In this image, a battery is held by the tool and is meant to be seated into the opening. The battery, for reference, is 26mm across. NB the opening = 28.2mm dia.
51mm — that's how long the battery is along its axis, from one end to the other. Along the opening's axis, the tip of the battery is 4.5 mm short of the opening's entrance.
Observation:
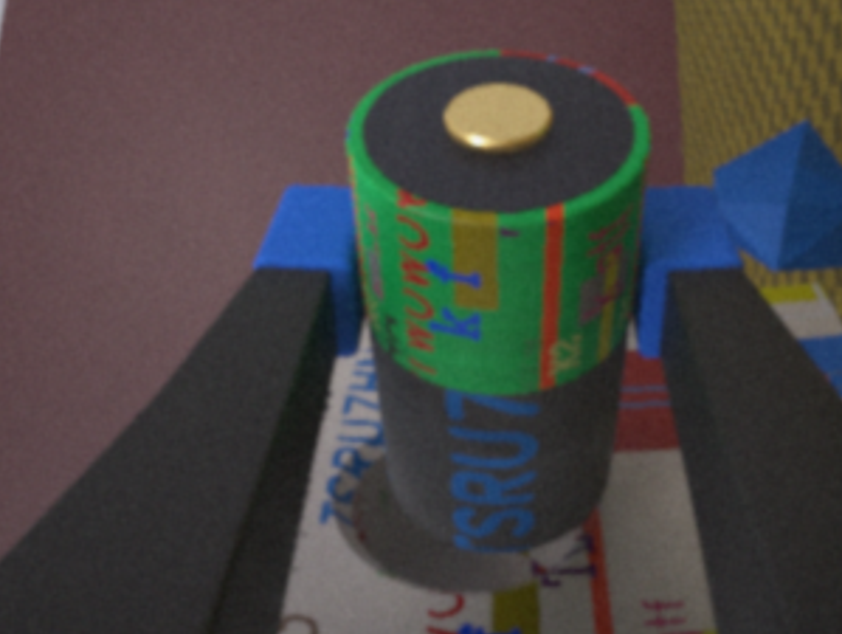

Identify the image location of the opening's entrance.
(467, 494)

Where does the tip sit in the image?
(499, 462)

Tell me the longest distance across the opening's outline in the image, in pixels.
237 px

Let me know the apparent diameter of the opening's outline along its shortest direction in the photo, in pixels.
161 px

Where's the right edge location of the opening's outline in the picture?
(586, 491)

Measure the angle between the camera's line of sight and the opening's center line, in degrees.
43°

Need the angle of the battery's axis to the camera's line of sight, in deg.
35°

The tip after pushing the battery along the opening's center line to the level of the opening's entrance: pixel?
(499, 488)

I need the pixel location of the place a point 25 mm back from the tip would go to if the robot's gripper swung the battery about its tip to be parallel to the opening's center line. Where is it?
(499, 296)

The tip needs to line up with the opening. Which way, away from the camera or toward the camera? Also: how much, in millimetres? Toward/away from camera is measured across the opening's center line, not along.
toward, 1.0 mm

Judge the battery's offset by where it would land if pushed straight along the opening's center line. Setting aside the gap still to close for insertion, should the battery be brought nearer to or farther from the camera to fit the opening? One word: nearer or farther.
nearer

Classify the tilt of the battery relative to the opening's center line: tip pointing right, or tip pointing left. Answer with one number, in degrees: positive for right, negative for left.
0

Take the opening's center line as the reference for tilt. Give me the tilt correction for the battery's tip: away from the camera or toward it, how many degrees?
Toward the camera, 10°

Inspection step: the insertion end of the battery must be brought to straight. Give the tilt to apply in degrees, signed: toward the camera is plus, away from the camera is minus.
10°
